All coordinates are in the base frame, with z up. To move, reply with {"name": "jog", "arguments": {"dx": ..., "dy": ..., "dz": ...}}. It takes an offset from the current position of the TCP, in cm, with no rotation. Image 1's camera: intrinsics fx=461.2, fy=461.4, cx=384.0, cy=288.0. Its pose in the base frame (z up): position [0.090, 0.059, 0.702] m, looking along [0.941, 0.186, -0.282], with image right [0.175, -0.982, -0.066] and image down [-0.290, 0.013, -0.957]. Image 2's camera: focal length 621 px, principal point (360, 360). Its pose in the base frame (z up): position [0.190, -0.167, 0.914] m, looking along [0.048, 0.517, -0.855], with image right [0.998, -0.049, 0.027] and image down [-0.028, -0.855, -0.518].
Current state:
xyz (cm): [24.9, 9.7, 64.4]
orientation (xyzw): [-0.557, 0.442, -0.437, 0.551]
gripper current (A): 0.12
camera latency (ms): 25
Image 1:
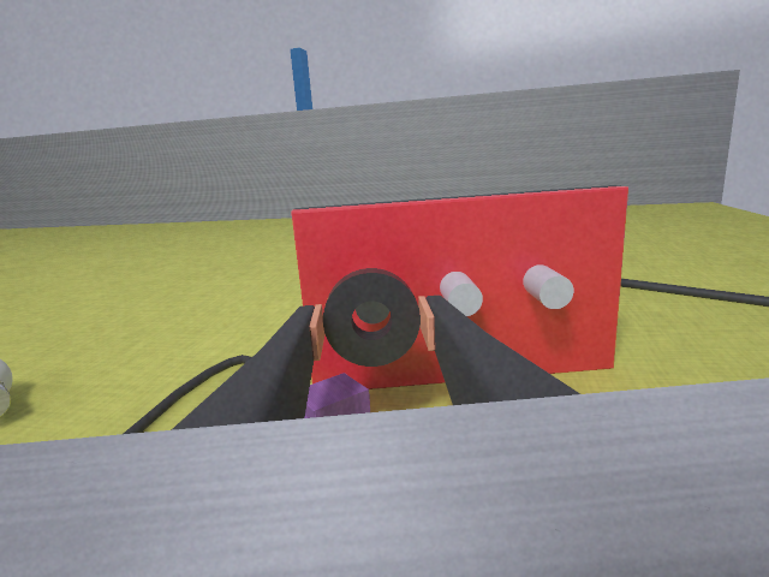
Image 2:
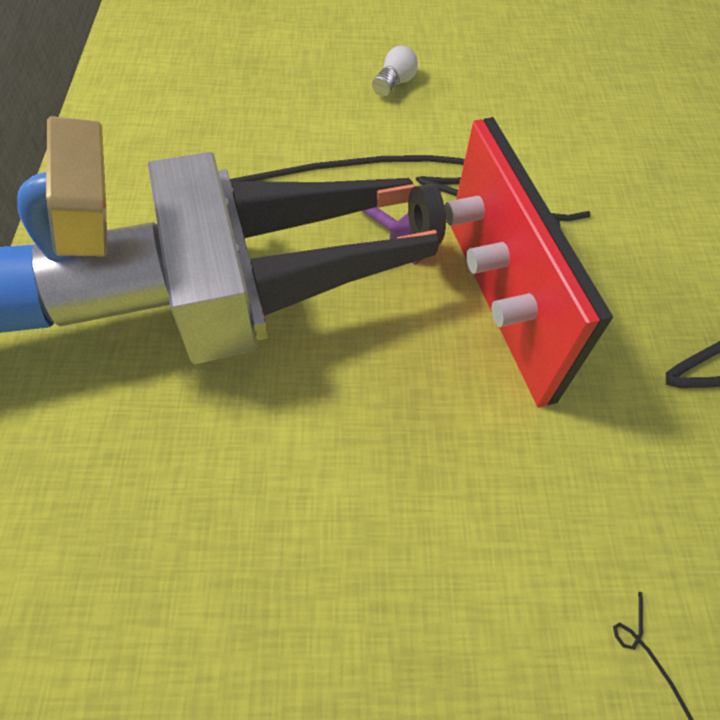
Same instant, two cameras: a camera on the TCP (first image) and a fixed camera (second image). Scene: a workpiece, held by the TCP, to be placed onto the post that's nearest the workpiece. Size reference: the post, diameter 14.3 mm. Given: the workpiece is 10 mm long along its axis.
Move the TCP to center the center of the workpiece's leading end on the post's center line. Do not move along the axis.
{"name": "jog", "arguments": {"dx": 0.0, "dy": -0.1, "dz": -0.1}}
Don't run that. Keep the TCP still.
{"name": "jog", "arguments": {"dx": 0.0, "dy": 0.0, "dz": 0.0}}
